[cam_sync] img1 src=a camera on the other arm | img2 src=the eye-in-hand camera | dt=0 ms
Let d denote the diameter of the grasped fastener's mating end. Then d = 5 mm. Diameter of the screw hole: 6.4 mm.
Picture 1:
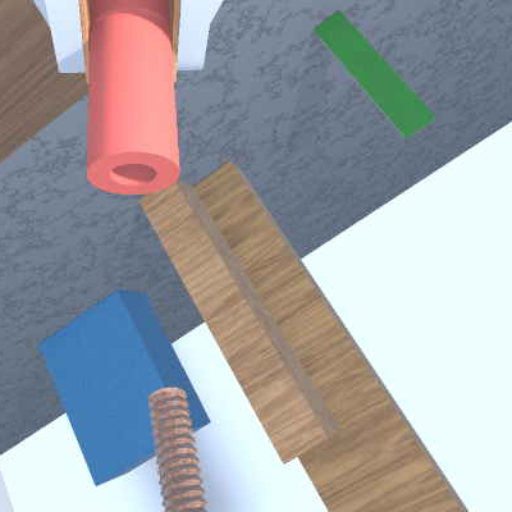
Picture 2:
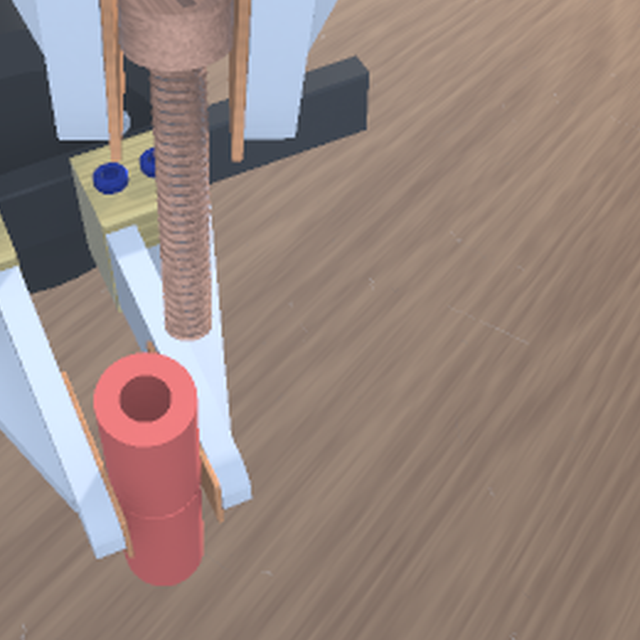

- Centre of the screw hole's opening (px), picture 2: [145, 398]
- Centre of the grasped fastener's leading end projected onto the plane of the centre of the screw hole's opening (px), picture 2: [193, 436]
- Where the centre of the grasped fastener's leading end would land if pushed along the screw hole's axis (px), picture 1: [158, 196]
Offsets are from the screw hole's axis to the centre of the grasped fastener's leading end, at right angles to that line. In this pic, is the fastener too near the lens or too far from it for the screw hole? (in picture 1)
Too far
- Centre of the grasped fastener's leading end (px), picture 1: [166, 395]
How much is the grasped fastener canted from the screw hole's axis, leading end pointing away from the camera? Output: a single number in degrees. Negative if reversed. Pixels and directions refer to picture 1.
15.7
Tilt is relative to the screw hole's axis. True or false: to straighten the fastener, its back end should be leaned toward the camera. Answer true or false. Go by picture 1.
false
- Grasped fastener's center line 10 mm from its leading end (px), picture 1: [181, 483]
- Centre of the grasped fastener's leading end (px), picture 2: [188, 325]
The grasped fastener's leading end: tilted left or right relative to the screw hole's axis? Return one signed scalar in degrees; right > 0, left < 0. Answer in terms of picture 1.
-6.3
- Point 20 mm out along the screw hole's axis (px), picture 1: [136, 322]
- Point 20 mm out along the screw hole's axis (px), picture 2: [135, 317]
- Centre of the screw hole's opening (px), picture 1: [133, 174]
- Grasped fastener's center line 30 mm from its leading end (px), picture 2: [178, 69]
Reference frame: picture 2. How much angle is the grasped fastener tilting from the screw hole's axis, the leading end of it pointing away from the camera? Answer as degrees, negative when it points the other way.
-16.8
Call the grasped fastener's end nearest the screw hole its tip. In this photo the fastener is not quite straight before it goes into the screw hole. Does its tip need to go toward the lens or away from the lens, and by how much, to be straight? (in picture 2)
Away from the lens, 16.8°
